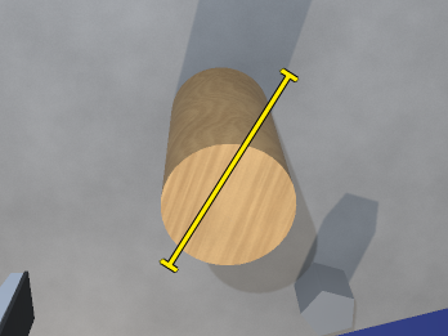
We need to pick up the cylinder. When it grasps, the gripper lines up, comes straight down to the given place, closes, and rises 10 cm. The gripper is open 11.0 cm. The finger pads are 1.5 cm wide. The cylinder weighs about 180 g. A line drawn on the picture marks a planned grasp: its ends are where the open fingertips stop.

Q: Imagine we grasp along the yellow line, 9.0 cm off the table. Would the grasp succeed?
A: Yes
